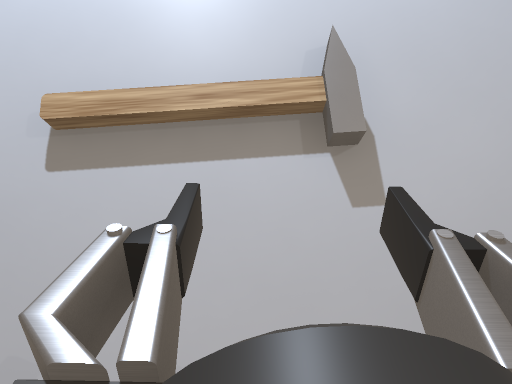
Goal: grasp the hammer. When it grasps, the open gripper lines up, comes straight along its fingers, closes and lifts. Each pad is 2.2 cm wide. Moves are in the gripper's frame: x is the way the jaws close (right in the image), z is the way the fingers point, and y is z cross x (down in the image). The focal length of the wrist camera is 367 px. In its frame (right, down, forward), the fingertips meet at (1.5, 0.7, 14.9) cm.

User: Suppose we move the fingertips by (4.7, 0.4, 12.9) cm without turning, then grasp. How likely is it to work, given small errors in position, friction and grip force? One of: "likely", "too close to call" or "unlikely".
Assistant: too close to call
